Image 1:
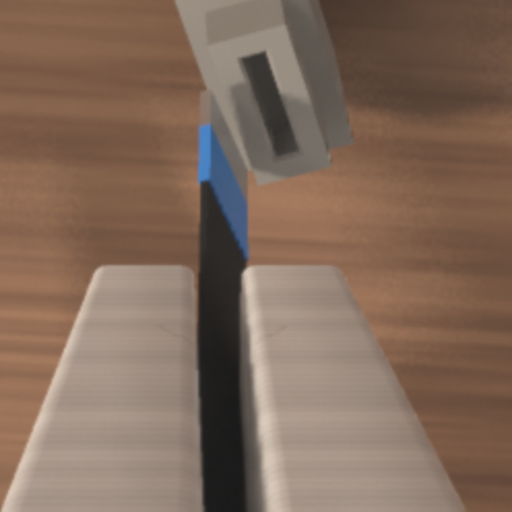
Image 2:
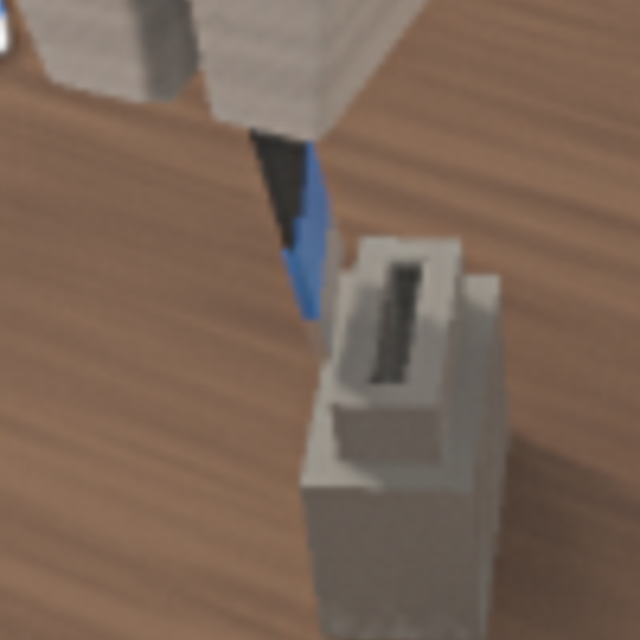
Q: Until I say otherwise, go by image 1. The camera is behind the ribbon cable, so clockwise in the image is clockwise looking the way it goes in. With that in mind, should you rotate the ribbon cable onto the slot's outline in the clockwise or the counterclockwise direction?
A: Rotate it in the clockwise direction.
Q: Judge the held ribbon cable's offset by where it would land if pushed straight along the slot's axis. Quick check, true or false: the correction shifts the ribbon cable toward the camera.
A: True
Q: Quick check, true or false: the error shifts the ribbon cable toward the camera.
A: False
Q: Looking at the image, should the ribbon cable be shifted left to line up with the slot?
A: No
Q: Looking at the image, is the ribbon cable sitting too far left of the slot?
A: Yes
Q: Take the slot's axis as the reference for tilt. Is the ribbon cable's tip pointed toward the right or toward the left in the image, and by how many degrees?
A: Toward the right, 4°
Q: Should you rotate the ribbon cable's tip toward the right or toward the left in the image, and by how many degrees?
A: Toward the left, 4°
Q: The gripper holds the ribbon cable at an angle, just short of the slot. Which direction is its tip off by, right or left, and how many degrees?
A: Right, 4 degrees
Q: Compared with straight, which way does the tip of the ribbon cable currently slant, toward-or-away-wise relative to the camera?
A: Toward the camera
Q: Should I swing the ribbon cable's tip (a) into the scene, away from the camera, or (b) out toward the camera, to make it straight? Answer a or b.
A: a
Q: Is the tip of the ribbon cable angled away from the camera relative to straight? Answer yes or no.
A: no
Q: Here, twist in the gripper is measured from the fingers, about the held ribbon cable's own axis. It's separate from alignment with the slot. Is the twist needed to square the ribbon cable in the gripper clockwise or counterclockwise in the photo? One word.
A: clockwise
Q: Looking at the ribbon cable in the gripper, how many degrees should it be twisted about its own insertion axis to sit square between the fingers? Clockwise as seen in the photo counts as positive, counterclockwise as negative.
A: 20°
